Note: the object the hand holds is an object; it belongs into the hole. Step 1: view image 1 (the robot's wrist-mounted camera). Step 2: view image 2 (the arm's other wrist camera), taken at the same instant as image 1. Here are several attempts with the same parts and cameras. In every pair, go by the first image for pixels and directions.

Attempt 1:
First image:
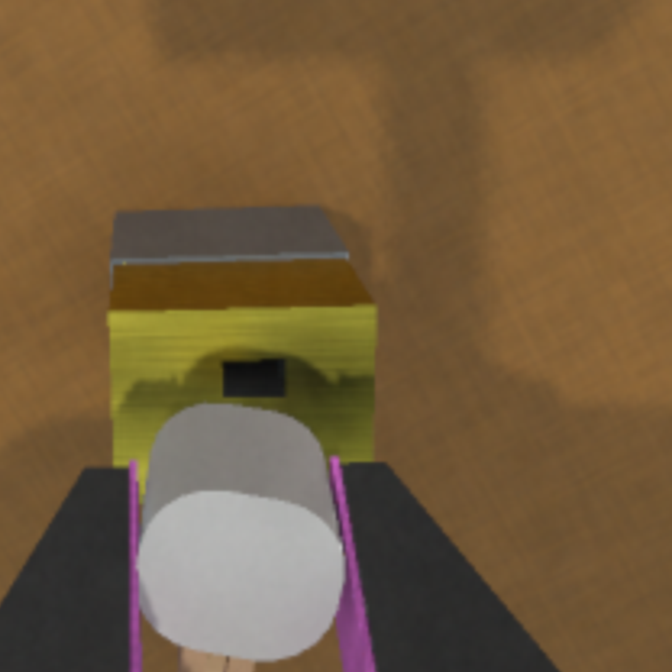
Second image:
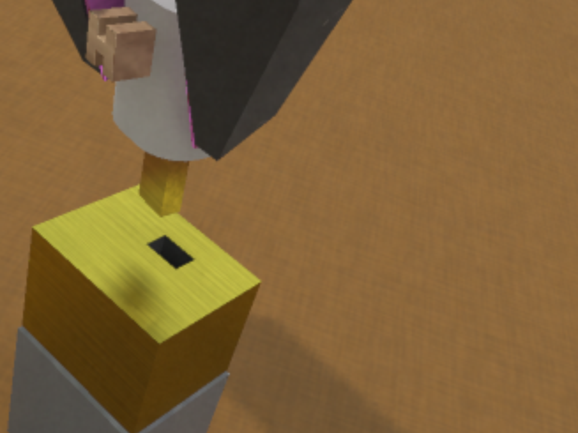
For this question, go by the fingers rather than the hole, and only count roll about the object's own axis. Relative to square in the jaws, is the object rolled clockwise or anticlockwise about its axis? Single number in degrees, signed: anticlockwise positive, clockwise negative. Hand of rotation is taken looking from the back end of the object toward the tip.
-10
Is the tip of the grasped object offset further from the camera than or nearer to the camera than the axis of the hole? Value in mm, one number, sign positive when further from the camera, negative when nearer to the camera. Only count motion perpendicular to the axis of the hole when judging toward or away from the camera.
+1.7
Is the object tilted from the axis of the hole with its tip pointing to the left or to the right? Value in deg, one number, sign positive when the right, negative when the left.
+3
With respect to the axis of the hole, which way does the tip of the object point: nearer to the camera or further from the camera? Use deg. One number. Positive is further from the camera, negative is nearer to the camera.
-1
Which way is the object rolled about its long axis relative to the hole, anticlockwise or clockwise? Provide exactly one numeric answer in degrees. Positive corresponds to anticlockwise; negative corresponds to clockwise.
-10
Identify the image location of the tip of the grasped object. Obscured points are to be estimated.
x=233, y=424
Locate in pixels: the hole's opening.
x=254, y=378
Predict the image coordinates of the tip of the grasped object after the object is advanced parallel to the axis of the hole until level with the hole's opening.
x=228, y=397
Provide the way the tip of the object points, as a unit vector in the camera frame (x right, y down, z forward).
[0.12, -0.31, 0.94]

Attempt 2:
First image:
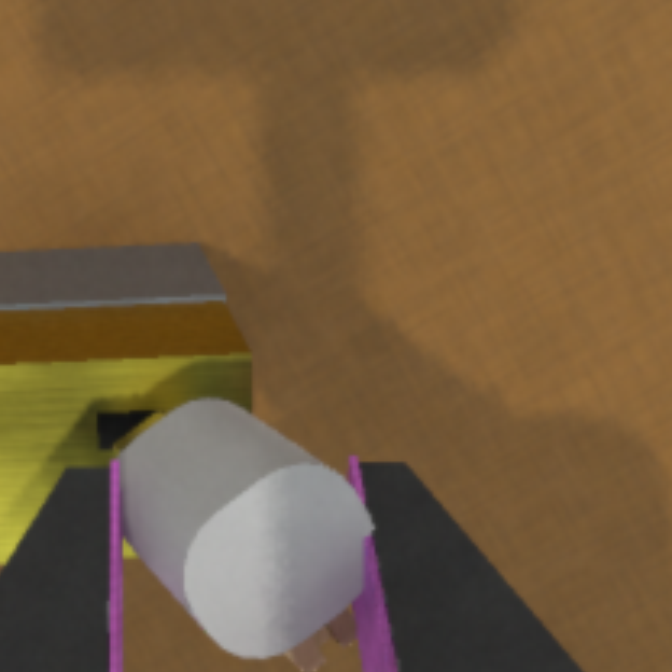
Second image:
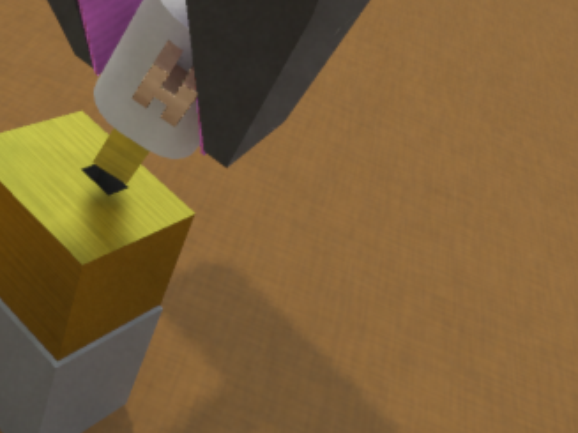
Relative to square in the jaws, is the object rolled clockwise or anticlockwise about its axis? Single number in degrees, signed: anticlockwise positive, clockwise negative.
+31
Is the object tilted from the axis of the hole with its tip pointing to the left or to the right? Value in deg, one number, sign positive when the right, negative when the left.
-16
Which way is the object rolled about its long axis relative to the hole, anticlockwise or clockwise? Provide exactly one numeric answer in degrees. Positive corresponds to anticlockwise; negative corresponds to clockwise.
+30
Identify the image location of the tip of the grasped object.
x=143, y=440
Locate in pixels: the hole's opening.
x=130, y=430
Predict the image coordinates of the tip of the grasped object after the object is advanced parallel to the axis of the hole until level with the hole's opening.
x=140, y=430
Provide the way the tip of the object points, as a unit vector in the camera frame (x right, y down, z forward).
[-0.27, -0.23, 0.93]

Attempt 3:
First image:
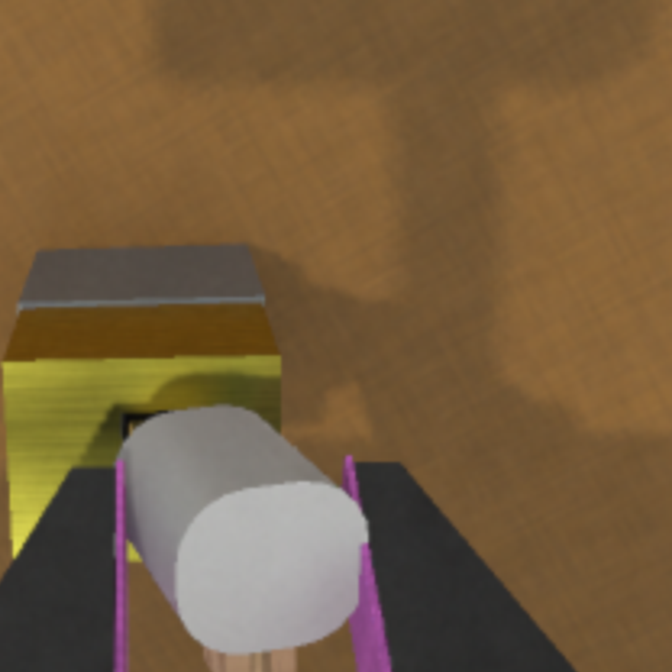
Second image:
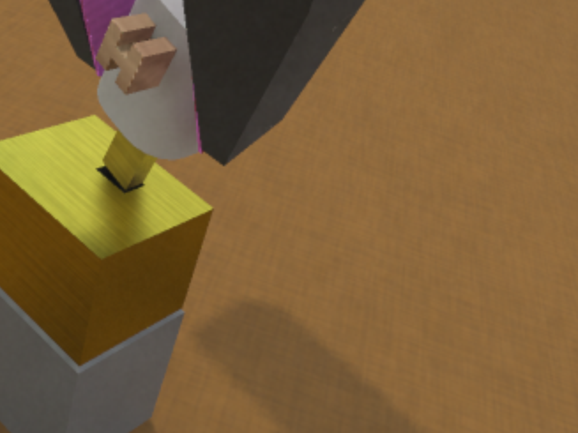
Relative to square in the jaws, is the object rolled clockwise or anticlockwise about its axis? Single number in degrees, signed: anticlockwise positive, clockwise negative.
0
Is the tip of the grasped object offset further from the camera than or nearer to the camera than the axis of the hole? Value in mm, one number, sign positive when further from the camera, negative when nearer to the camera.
0.0
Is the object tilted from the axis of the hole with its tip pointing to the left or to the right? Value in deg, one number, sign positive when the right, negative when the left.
-16
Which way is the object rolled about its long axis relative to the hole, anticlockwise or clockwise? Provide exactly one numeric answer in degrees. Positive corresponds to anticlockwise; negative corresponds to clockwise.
0
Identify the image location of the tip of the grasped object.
x=156, y=433
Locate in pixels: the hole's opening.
x=154, y=430
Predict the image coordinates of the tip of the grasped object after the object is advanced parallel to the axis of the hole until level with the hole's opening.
x=156, y=430
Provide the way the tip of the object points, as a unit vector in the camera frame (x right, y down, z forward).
[-0.21, -0.26, 0.94]
